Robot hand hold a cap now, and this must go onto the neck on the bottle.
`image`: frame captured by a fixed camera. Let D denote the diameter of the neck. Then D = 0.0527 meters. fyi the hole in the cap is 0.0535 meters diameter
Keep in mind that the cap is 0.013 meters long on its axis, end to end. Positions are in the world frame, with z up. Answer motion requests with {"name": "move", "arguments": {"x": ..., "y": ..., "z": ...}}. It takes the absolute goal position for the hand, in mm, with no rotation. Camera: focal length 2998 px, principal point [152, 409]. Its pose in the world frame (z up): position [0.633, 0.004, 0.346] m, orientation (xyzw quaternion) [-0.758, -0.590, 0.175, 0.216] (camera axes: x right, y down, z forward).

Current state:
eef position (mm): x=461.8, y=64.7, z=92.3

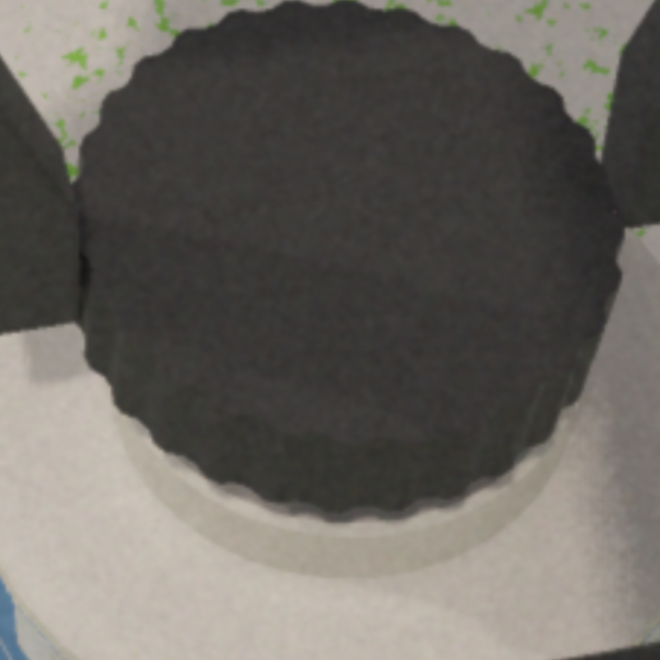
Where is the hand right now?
x=461.8, y=64.7, z=92.3

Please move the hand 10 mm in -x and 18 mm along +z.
{"name": "move", "arguments": {"x": 451.8, "y": 64.7, "z": 110.3}}
